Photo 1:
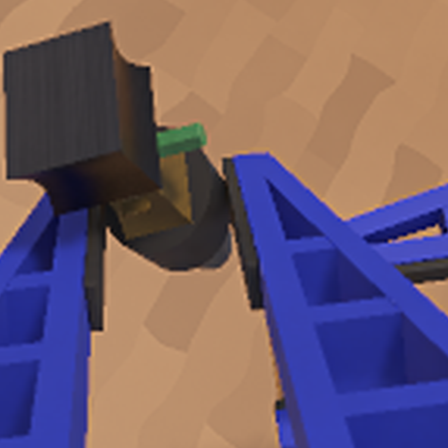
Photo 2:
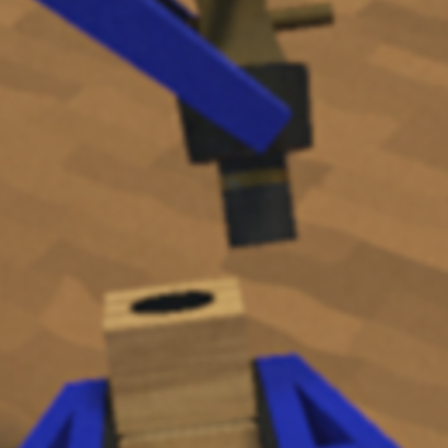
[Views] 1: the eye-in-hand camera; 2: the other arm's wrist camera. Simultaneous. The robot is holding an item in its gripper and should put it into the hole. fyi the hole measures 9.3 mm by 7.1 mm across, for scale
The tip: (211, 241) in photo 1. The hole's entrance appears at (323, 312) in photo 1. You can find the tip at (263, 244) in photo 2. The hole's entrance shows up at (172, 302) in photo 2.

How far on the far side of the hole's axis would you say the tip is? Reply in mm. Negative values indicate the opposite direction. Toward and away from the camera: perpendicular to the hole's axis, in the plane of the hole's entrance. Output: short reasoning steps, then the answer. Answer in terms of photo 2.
Photo 2: tip at (263, 244), hole at (172, 302)
Photo 1: tip at (211, 241), hole at (323, 312)
Let g be the gap along the axis, d the offset away from photo 2's camera, and s the offset to the right in photo 2
s ≈ 10.7 mm
In photo 2 it looks 5.3 mm out along the axis: 0.95 g + 0.33 d - 0.01 s = 5.3
In photo 1 it looks -16.0 mm across the axis (right is positive): -0.96 d - 0.28 s = -16.0
Solving: g = 1.0 mm, d = 13.5 mm
=> 13.5
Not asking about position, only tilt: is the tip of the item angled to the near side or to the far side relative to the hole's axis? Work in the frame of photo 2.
Near side
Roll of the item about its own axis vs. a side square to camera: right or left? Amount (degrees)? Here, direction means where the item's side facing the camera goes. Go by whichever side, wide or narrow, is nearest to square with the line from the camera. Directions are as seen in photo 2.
Right, 2°
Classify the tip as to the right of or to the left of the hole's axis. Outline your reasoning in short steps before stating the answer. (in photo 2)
Tip at (263, 244), hole at (172, 302)
Gap along the axis ≈ 1.1 mm
Pushed straight in, it lands at (264, 253)
Its miss has a component of 96.7 px right
Scale that way ≈ 9.0 px/mm
Offset = 96.7 / 9.0 = 10.7 mm
=> Right
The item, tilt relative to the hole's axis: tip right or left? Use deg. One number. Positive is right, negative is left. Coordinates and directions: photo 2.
1
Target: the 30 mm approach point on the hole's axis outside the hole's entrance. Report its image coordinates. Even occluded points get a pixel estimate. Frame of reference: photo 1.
(336, 220)
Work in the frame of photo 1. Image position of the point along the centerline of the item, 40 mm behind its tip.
(84, 122)
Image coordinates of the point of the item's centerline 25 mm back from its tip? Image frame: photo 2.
(235, 32)
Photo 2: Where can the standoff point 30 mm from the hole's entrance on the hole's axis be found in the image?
(136, 22)
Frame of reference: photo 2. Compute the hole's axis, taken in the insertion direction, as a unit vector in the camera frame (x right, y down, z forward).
[0.10, 0.96, 0.26]
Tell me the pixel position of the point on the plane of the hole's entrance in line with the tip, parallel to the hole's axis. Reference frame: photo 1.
(211, 244)
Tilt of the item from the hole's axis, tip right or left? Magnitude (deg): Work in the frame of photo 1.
Right, 18°
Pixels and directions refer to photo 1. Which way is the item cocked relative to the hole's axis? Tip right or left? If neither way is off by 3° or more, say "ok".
Right
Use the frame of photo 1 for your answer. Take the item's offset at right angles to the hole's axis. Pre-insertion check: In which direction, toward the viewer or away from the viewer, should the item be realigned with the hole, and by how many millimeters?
Toward the viewer, 8.6 mm
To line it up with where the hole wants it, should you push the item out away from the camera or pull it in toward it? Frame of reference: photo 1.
Pull in
